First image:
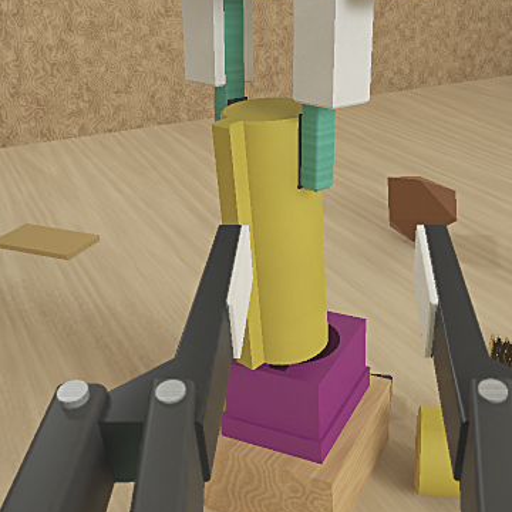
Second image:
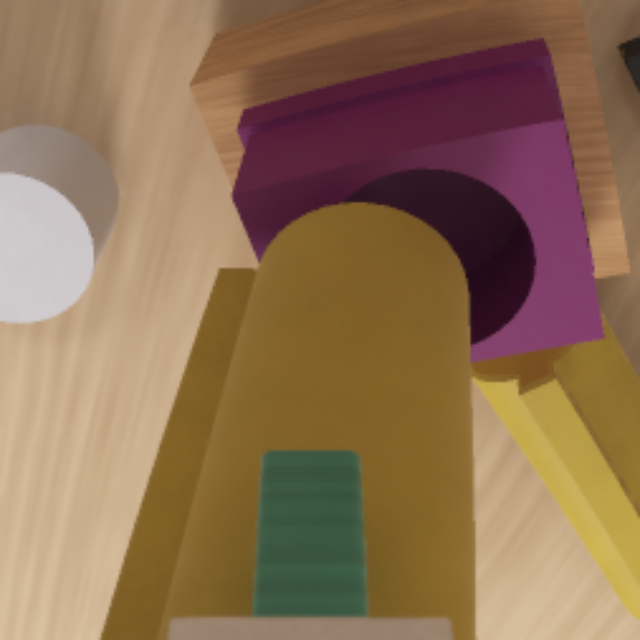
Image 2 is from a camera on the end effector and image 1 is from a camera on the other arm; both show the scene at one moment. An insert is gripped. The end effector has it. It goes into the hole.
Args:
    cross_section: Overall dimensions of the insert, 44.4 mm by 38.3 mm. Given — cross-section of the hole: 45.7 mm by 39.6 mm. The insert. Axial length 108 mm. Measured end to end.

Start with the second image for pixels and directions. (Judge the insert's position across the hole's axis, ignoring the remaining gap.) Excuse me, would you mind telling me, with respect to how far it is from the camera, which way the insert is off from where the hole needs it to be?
Too far from the camera
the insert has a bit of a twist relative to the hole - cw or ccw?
cw
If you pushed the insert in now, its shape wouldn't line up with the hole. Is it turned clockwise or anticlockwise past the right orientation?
It's turned clockwise past it.
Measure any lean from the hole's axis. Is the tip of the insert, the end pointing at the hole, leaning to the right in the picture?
Yes
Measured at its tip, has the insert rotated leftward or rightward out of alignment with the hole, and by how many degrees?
Rightward, 2°
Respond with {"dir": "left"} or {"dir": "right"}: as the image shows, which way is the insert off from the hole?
{"dir": "left"}
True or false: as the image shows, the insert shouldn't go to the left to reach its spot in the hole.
True
